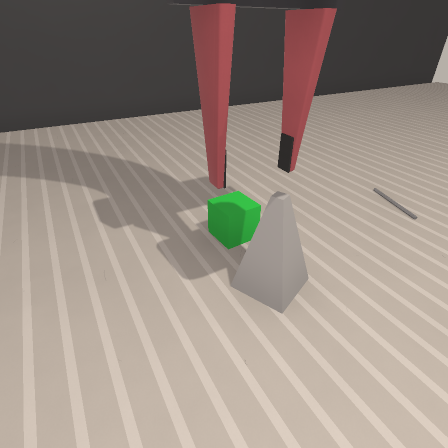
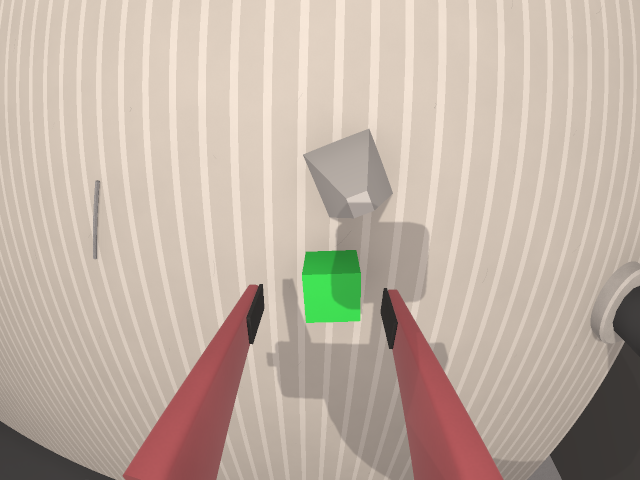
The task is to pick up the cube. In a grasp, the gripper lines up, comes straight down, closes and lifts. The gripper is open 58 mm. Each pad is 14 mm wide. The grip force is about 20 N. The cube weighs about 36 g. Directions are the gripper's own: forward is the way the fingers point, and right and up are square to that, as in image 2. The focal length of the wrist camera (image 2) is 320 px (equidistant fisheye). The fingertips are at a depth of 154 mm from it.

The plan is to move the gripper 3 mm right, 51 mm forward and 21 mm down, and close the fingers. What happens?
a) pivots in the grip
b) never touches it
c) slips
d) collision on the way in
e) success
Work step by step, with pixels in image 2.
Open fingertips: (283, 282) and (371, 285)
Their height above the table: 14 mm
Way in: clear.
The fingers overlap it by 20 mm from their tips.
Width at the pads: 34 mm
Once gripped, the pads press on it head-on.
Weight: about 36 g
Center of mass: (332, 285), 1 mm horizontally from the middle of where it's gripped
The pads can hold that.
Answer: e

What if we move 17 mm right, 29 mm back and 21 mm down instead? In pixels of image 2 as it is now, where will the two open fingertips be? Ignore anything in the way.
(293, 371) and (420, 371)

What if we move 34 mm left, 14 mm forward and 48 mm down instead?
(219, 345) and (312, 352)

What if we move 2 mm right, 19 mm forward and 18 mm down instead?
(275, 306) and (377, 309)

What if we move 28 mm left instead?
(210, 292) and (325, 298)

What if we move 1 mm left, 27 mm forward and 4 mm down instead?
(270, 277) and (371, 280)

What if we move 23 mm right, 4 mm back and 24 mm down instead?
(310, 341) and (419, 342)

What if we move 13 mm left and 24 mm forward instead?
(249, 272) and (353, 276)
